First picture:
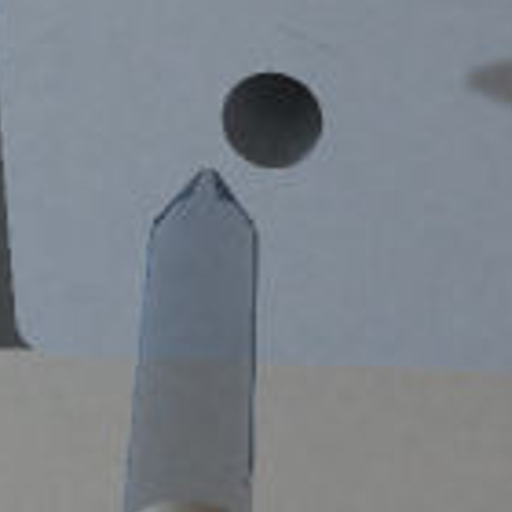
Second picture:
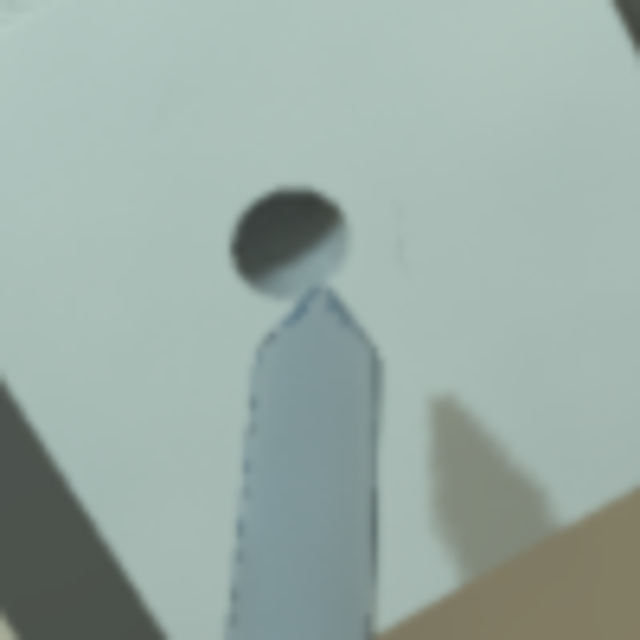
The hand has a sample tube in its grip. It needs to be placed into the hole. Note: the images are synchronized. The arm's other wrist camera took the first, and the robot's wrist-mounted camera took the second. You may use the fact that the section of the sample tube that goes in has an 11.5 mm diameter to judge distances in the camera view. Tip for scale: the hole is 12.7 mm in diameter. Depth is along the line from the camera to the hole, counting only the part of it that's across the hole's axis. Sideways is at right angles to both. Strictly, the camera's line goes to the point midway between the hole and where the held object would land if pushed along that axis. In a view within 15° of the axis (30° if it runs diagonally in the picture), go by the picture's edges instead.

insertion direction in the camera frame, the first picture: [0.13, -0.24, 0.96]
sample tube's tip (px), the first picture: [207, 179]
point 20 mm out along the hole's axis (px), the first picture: [240, 181]
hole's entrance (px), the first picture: [272, 120]
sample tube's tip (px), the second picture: [322, 297]
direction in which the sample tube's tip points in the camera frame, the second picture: [-0.04, -0.50, 0.87]
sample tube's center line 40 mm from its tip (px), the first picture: [191, 451]
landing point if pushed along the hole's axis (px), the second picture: [289, 213]
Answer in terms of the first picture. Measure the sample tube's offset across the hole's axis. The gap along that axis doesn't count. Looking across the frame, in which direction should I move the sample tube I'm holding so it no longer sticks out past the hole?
To the right.
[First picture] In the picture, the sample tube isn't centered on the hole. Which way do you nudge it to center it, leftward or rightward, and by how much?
Rightward, 3.4 mm
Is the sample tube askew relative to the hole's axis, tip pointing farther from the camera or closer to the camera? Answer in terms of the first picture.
closer
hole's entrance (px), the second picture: [291, 244]
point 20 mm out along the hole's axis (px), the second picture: [319, 318]
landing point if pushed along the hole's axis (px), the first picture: [246, 109]
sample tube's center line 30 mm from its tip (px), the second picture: [307, 524]
